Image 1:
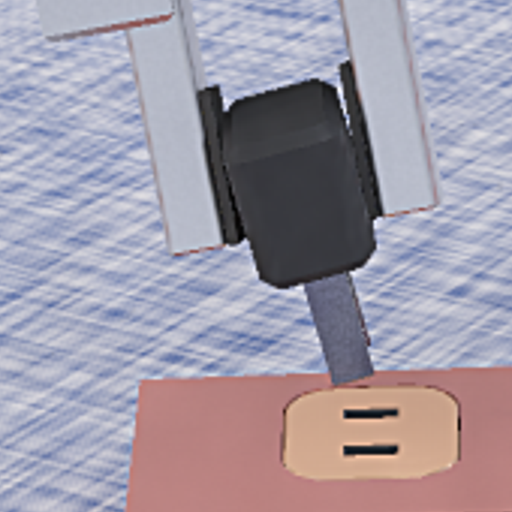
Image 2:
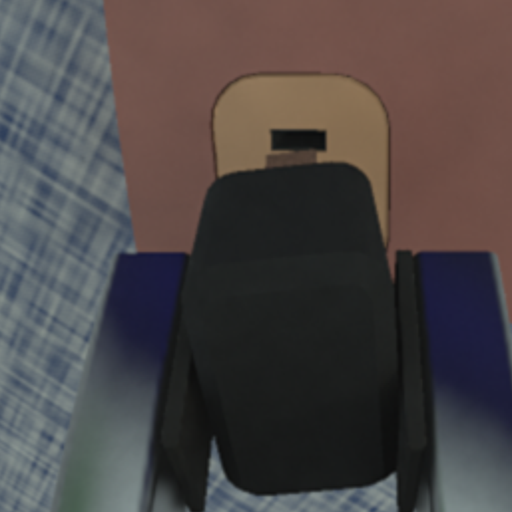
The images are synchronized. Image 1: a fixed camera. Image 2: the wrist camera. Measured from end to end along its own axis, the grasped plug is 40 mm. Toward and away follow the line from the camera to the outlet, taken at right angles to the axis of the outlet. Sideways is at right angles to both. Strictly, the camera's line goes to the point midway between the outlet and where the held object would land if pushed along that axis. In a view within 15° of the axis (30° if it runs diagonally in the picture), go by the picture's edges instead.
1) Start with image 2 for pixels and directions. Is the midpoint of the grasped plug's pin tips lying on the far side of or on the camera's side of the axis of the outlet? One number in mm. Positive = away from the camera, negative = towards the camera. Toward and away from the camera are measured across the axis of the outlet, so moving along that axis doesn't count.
-2.7

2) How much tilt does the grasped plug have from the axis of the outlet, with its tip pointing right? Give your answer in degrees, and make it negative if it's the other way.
-13

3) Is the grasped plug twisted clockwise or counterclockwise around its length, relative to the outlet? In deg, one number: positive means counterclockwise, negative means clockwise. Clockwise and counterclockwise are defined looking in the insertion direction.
3

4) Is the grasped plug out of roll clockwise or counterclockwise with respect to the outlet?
counterclockwise

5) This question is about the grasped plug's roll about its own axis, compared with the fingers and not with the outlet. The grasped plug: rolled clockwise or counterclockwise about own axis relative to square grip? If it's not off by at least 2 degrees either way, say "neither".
counterclockwise
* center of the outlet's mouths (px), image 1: (371, 431)
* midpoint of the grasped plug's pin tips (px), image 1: (352, 365)
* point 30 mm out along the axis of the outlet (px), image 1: (363, 244)
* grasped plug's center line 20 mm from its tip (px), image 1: (315, 240)
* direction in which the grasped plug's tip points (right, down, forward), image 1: [0.24, 0.90, 0.36]
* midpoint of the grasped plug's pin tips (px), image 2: (297, 200)
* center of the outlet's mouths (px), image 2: (300, 181)
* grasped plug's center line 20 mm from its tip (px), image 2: (298, 280)
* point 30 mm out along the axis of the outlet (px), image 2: (241, 277)
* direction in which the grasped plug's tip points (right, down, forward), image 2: [-0.06, -0.58, 0.81]
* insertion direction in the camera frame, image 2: [0.17, -0.53, 0.83]
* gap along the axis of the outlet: 11.7 mm
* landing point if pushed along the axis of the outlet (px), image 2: (315, 170)
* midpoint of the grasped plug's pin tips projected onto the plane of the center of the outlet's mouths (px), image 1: (355, 437)

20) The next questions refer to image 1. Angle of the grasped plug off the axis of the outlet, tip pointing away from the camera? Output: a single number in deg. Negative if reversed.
-3

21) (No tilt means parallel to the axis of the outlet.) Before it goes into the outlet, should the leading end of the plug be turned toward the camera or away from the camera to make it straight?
away
